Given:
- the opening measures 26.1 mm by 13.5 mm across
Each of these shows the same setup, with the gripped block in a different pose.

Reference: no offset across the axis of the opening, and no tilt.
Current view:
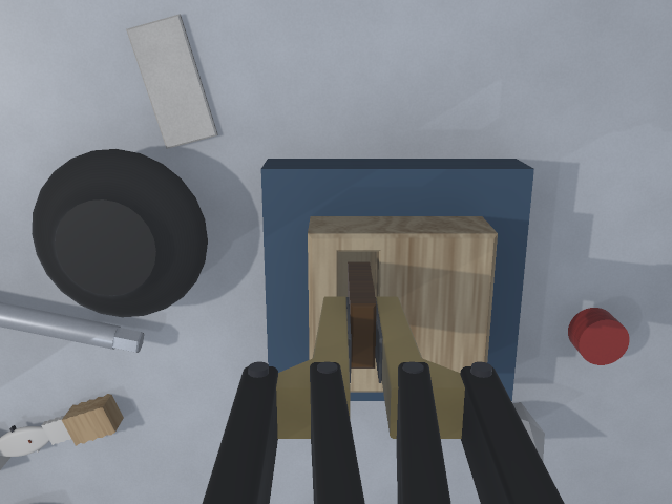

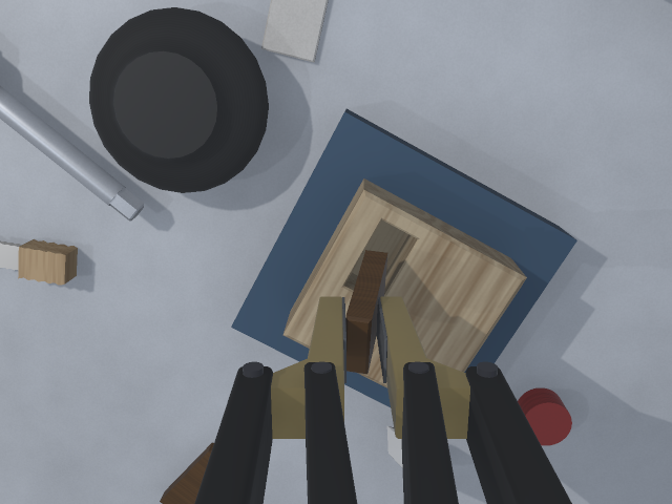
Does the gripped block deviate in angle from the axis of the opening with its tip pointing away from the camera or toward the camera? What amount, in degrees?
14° toward
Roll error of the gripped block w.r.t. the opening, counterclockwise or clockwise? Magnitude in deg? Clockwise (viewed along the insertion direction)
25° counterclockwise
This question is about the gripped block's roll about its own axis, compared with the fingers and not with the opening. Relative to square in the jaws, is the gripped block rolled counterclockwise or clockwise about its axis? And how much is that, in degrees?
2° clockwise
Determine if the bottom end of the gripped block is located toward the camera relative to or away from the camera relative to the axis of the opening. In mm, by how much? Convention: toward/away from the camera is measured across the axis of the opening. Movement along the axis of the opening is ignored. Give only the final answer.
3 mm away
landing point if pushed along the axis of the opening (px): [375, 272]
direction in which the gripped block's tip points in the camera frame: [0.19, -0.50, 0.85]

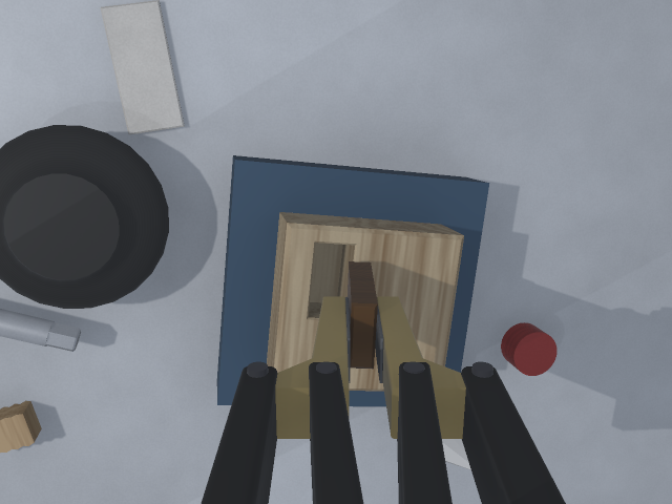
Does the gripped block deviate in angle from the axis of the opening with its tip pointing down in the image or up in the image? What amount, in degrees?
5° up
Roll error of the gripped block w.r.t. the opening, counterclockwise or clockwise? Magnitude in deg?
4° counterclockwise
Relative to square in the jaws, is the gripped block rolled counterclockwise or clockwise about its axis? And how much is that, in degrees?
2° clockwise
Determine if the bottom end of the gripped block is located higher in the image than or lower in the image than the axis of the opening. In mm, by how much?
2 mm lower
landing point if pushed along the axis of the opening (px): [355, 286]
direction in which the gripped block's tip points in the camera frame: [0.00, -0.30, 0.95]

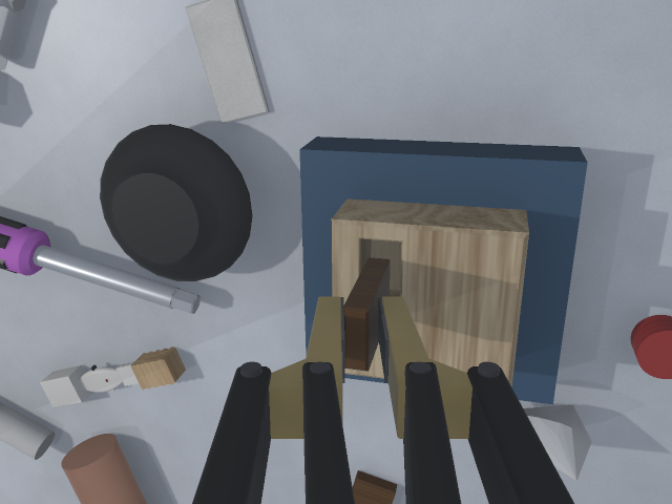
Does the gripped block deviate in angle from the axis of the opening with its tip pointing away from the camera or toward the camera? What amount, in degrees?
0°
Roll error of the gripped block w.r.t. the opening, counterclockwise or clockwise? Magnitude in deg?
0°
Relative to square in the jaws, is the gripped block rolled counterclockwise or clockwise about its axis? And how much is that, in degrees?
1° counterclockwise
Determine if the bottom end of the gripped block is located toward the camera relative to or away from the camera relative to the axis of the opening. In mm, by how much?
2 mm away
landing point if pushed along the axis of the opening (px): [379, 284]
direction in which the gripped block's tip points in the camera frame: [0.24, -0.36, 0.90]

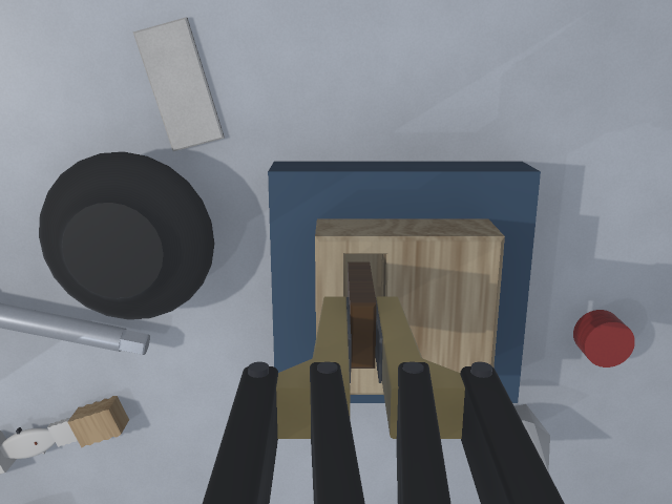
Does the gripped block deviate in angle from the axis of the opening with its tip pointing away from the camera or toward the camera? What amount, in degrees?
0°
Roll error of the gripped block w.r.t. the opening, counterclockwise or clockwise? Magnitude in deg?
0°
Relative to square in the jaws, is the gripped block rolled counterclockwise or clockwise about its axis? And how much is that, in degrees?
0°
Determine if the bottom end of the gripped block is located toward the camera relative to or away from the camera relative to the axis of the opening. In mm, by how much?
1 mm toward
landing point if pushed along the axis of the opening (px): [358, 289]
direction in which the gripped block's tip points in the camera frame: [0.00, -0.30, 0.96]
